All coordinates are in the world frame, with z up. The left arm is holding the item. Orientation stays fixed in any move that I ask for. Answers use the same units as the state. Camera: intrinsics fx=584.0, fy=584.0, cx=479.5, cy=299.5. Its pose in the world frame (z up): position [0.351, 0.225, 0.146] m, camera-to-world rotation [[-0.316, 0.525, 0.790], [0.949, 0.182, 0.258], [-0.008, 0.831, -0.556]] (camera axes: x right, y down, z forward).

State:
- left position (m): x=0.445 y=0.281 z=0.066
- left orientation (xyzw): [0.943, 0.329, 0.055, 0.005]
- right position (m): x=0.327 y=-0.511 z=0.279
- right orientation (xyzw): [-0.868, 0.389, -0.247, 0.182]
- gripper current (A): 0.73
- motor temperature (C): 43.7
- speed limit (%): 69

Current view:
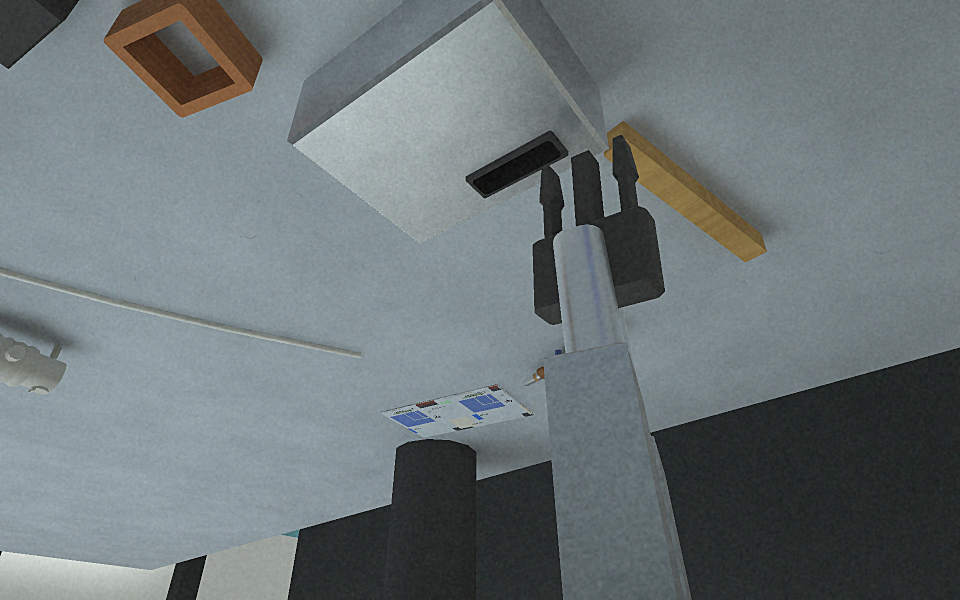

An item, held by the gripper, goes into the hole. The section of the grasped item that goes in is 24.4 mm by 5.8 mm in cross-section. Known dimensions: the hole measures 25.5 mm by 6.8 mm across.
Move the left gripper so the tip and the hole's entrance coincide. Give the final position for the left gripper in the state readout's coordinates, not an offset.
x=0.460 y=0.268 z=0.059
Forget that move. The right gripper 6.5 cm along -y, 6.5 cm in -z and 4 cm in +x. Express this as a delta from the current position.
x=0.040 y=-0.065 z=-0.065
